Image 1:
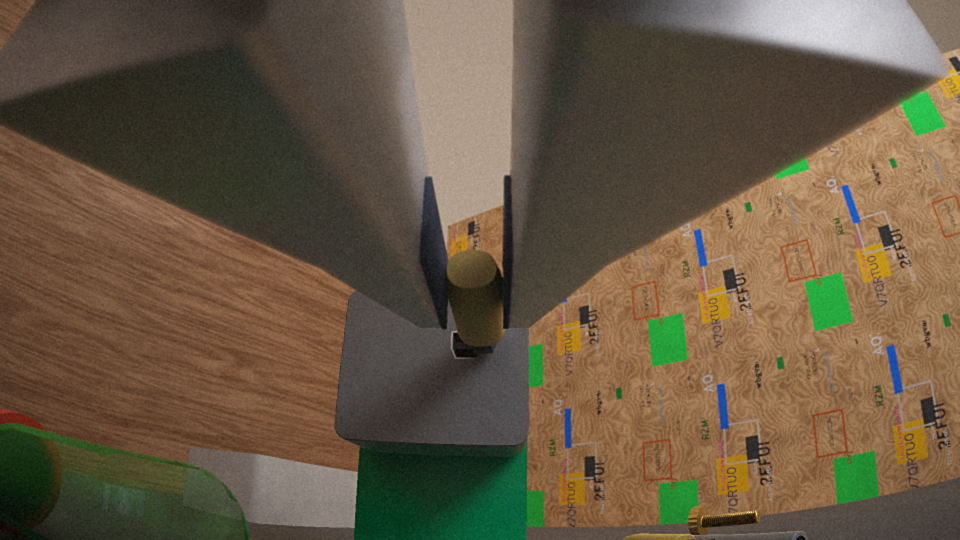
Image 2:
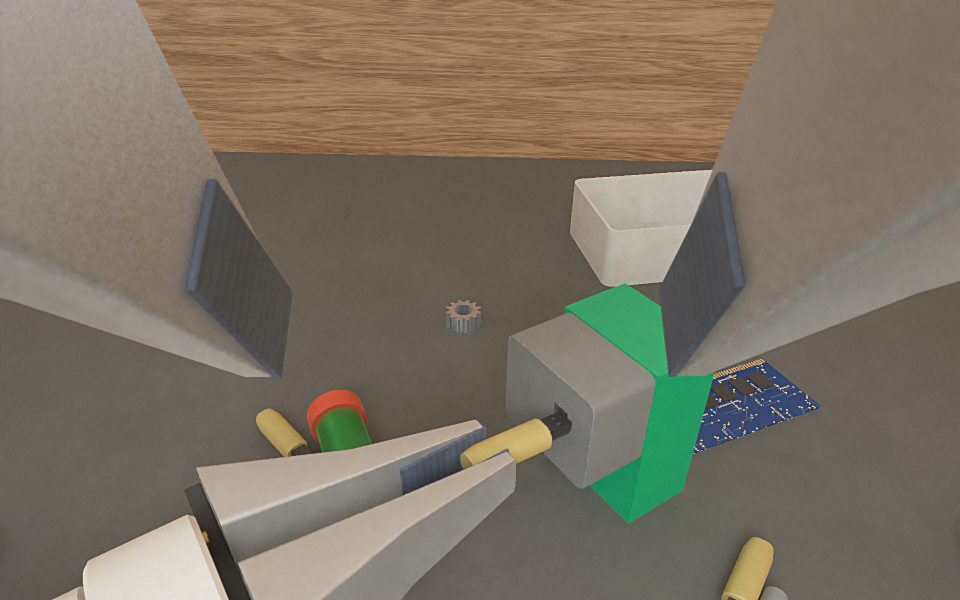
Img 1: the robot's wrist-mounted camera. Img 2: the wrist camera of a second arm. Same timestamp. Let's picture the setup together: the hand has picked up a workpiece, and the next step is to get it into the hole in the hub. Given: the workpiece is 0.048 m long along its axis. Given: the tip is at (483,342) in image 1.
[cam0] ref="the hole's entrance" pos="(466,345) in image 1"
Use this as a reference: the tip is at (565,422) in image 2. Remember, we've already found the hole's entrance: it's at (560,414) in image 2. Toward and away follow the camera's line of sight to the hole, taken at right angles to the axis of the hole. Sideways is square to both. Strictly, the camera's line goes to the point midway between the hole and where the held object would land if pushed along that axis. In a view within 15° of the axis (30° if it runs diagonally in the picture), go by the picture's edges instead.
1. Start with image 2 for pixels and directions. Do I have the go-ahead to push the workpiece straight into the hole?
Not yet. Shift the workpiece 4.0 mm up in the image and 3.6 mm farther from the camera. Then slide it straight in.
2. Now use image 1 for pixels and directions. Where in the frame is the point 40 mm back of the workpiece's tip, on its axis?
(474,284)
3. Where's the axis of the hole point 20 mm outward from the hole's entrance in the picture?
(461,322)
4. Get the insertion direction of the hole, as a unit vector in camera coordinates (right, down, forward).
[0.05, 0.43, 0.90]
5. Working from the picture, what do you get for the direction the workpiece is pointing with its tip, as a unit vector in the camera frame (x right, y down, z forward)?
[0.06, 0.46, 0.88]
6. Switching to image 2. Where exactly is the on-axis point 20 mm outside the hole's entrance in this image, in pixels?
(522,433)
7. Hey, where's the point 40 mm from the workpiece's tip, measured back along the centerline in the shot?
(485,458)
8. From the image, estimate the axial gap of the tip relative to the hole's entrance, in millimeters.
1.5 mm
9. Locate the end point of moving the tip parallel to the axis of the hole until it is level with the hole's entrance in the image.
(568,421)
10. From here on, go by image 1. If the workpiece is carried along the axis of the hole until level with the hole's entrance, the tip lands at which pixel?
(483,343)
